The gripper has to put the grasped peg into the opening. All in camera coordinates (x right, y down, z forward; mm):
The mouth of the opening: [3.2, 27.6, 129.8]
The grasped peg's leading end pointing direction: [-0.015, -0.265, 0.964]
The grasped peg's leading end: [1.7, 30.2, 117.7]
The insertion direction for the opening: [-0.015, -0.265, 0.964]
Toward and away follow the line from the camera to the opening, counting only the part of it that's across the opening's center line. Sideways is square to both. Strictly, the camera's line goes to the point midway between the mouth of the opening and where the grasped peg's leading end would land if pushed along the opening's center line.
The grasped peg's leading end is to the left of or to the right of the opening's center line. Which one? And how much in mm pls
left, 1.7 mm
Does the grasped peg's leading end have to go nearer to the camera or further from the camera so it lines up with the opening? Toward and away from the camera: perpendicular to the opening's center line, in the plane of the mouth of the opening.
further
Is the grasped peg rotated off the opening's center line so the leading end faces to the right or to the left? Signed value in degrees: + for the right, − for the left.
0
